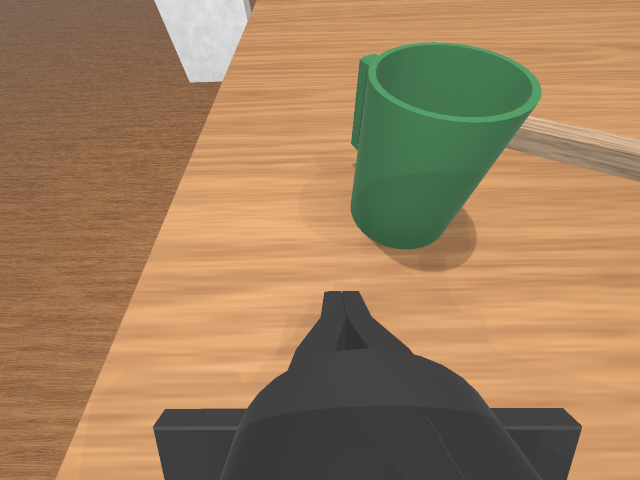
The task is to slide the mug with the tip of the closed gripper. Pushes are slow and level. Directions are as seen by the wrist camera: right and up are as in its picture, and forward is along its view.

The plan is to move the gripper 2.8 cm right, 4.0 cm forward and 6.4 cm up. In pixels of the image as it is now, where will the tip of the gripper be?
[375, 206]

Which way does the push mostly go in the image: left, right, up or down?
up

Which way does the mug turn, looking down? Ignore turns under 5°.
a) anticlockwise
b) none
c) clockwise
c
